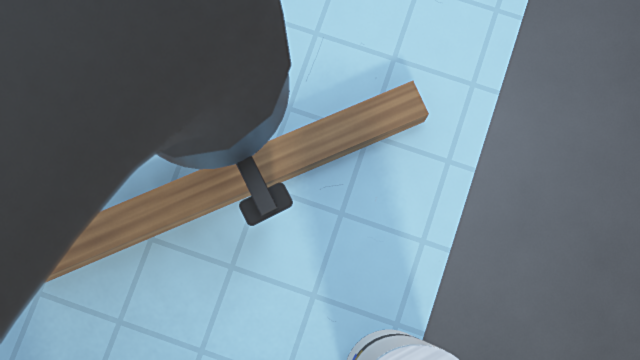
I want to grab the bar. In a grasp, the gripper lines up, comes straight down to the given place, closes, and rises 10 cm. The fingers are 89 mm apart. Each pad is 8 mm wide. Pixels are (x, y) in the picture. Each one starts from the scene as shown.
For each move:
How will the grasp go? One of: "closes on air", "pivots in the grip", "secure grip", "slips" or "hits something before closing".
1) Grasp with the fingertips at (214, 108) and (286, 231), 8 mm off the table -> secure grip
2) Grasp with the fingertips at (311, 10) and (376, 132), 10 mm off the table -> hits something before closing
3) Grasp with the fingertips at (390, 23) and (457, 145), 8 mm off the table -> closes on air
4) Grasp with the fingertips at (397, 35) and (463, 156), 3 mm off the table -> closes on air
